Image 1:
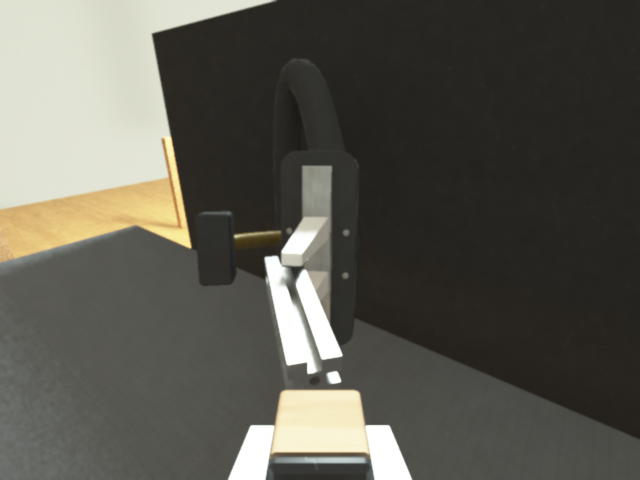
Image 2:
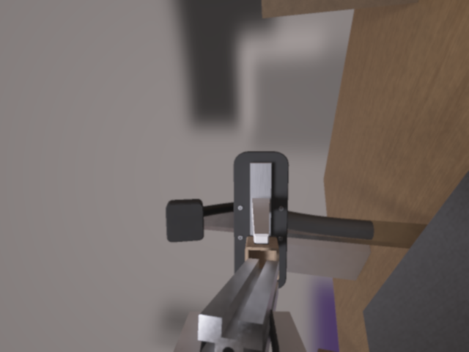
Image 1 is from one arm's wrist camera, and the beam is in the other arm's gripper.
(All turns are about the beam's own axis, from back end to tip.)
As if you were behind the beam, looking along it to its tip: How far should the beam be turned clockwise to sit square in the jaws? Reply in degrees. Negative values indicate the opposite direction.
-2.5
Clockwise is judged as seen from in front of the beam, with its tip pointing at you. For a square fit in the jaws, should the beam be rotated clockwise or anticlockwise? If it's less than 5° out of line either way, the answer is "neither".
neither
